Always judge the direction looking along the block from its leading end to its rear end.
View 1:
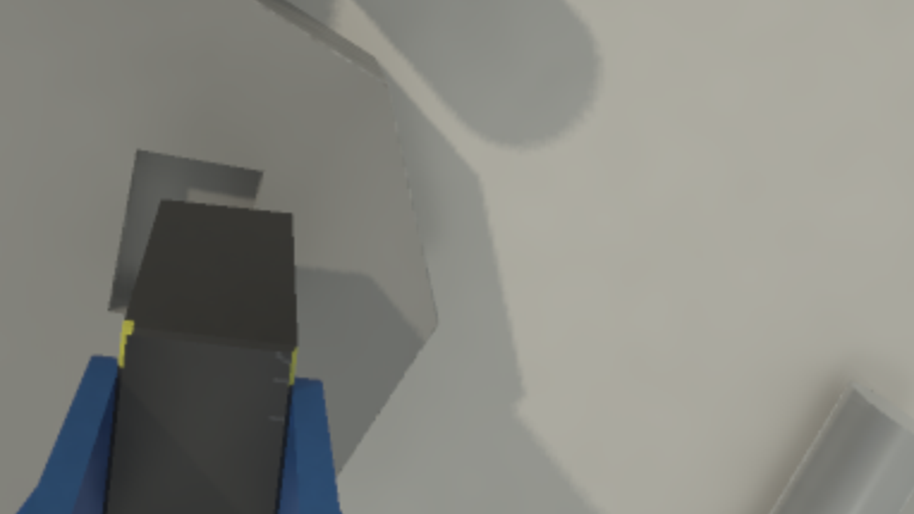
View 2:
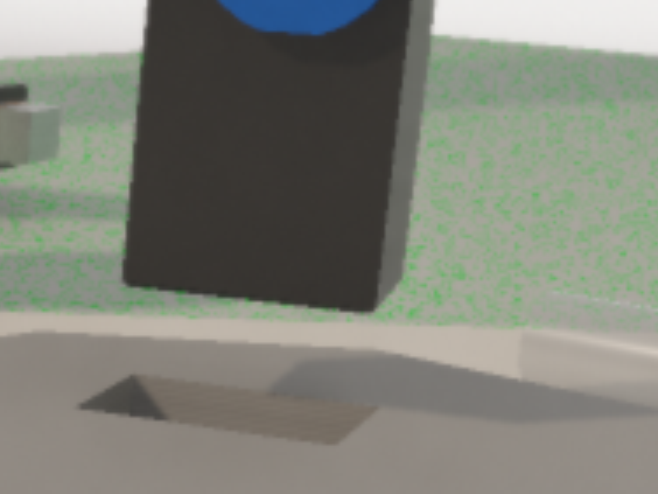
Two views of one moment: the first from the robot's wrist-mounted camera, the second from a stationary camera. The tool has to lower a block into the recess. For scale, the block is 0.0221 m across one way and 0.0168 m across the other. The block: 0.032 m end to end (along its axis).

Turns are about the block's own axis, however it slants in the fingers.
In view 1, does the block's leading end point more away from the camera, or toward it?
away
